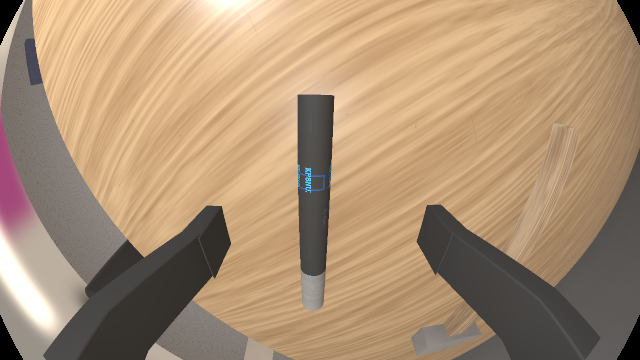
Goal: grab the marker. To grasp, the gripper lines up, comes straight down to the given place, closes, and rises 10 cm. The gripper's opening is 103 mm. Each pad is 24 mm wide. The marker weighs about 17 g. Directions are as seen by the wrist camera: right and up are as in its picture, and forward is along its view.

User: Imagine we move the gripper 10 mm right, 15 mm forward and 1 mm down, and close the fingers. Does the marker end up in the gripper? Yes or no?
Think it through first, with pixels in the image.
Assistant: Open fingertips: (251, 223) and (424, 220)
Their height above the table: 5 mm
Way in: clear.
The fingers overlap it by 11 mm from their tips.
Width at the pads: 15 mm
Once gripped, the pads press on it head-on.
Weight: about 17 g
Center of mass: (313, 229), 1 mm horizontally from the middle of where it's gripped
The pads can hold that.
Answer: Yes
